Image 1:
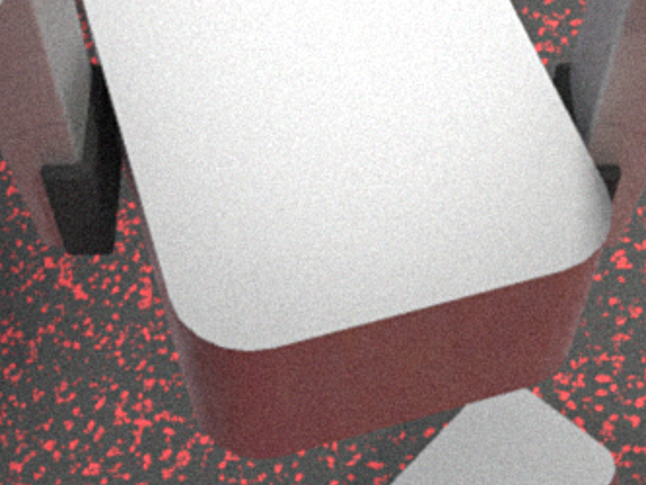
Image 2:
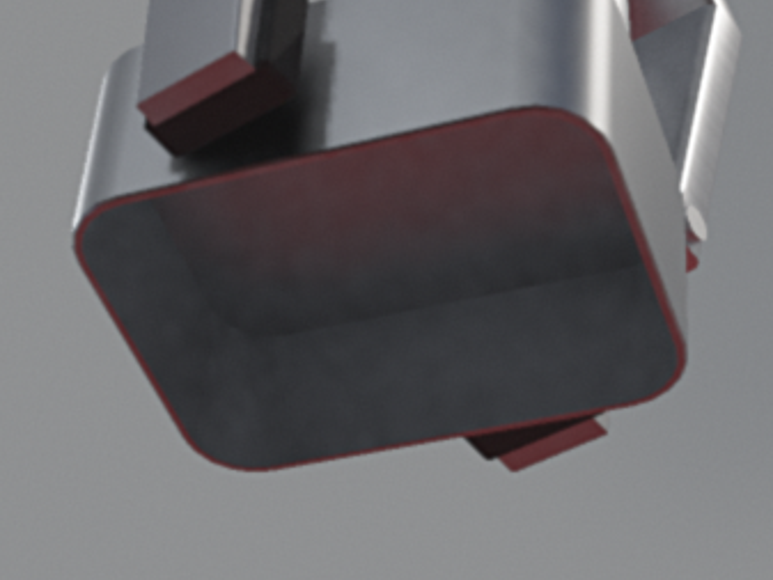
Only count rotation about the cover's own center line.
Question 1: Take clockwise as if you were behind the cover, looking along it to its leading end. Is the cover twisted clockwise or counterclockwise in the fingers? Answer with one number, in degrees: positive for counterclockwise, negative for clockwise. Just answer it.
17.2
